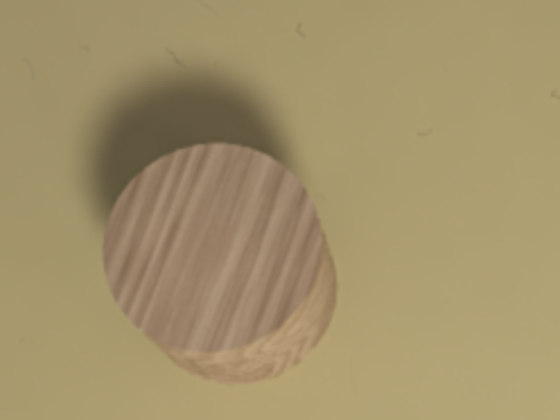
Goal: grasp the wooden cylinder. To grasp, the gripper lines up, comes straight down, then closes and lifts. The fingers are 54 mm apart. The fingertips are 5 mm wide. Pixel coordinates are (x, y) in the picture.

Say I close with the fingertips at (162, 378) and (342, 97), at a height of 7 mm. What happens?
It's held firmly, and lifts cleanly.
